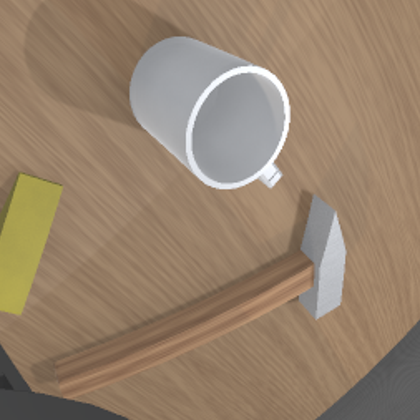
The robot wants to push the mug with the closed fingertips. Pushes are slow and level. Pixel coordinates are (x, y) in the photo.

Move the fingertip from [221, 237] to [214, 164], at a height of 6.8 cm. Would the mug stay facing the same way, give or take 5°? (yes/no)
no
